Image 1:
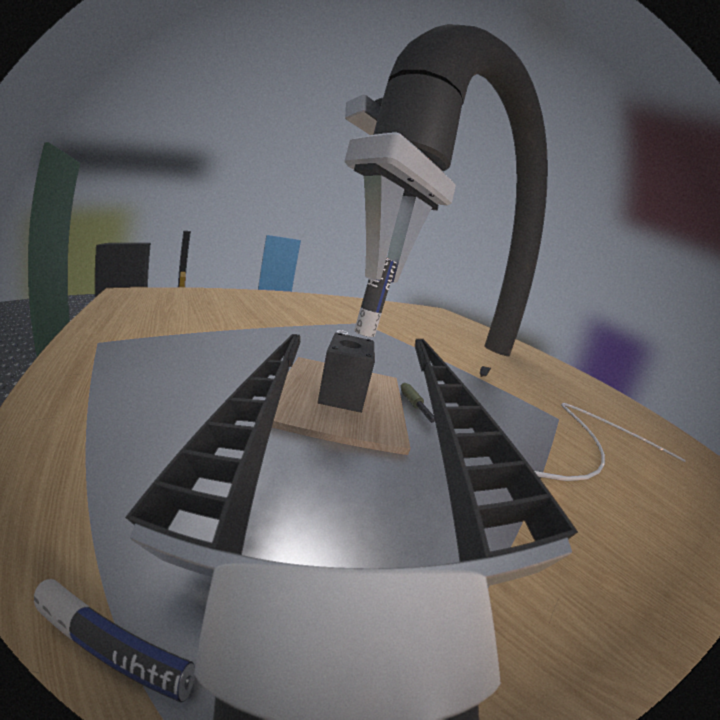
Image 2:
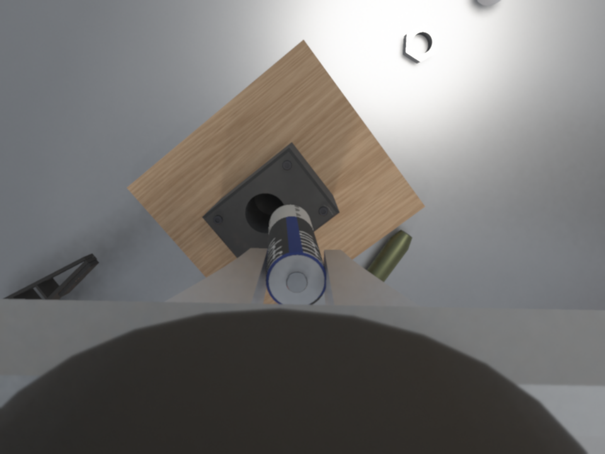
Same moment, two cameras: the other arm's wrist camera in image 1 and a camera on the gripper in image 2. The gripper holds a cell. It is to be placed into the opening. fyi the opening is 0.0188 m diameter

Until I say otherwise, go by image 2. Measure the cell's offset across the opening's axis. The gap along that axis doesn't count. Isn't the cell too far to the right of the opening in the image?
Yes
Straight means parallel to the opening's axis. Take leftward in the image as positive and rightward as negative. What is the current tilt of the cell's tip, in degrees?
3.4°
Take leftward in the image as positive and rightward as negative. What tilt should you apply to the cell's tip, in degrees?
-3.4°
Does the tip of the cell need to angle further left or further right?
Further right
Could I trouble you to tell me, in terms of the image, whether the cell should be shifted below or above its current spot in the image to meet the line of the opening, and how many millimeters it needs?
Above, 3 mm
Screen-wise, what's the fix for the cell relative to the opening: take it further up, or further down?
Take it further up on the screen.
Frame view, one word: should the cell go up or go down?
up
